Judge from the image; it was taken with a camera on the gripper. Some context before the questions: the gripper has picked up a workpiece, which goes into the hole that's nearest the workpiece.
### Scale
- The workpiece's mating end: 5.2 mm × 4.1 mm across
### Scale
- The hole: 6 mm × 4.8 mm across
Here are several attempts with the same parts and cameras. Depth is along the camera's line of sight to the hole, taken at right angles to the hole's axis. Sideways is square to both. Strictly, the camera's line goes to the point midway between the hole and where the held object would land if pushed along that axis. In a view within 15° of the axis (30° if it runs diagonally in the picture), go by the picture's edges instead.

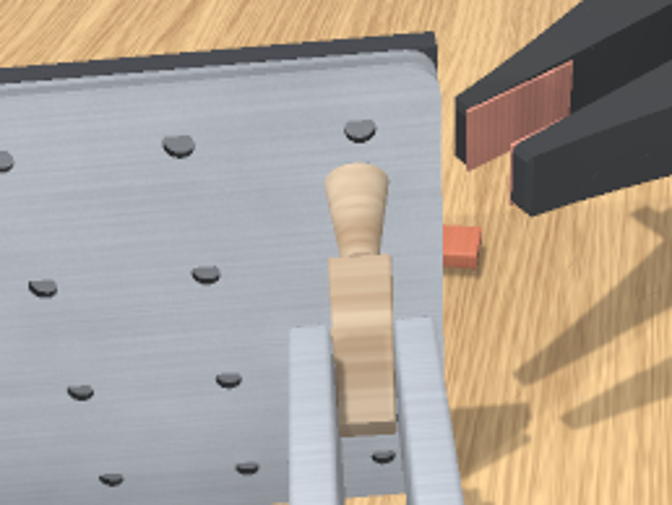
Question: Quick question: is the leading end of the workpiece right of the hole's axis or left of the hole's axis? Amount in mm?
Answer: left, 1.4 mm
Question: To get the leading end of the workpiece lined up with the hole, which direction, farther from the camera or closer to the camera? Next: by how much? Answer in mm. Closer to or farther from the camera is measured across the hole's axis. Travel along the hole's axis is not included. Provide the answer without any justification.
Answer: farther, 0.3 mm
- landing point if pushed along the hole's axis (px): (352, 128)

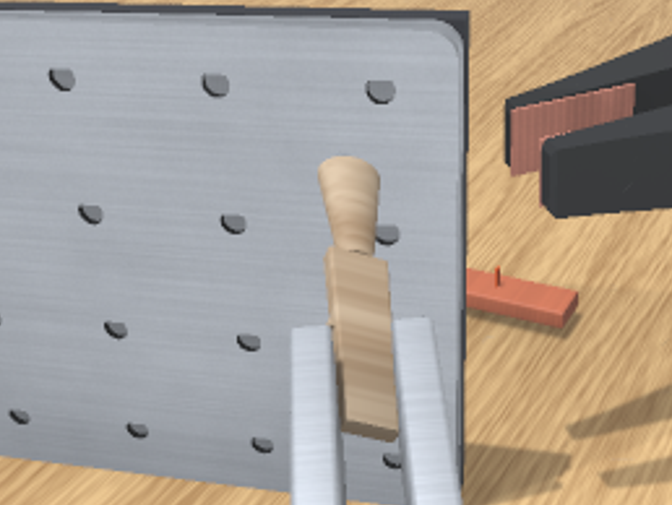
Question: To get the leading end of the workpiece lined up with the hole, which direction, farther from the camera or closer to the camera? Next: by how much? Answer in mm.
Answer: closer, 3.2 mm
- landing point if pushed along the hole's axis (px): (380, 107)

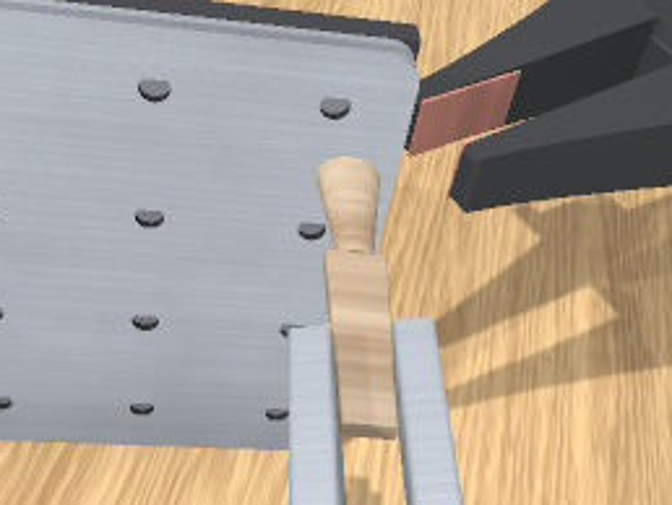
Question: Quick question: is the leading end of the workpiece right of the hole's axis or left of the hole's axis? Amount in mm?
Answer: right, 0.8 mm
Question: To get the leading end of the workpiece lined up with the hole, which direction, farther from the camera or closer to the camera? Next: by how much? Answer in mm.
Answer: farther, 2.9 mm
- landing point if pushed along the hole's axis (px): (337, 93)
